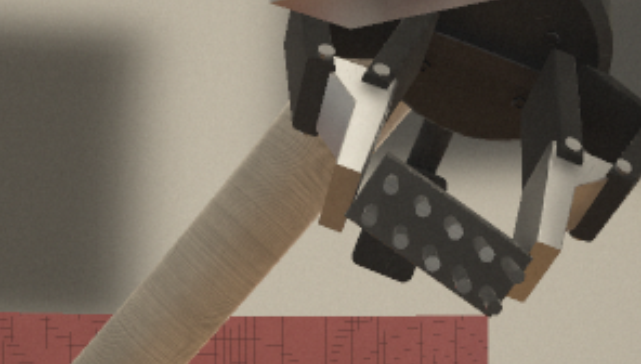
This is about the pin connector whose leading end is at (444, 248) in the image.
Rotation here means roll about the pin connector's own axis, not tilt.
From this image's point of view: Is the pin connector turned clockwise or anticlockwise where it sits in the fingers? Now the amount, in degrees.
clockwise, 14°

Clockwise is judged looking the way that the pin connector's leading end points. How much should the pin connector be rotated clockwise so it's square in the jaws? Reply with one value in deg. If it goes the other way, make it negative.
+14

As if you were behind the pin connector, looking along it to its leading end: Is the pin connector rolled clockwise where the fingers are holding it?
no

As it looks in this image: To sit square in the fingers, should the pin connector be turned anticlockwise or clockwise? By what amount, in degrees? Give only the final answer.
anticlockwise, 14°

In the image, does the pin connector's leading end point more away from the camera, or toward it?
toward
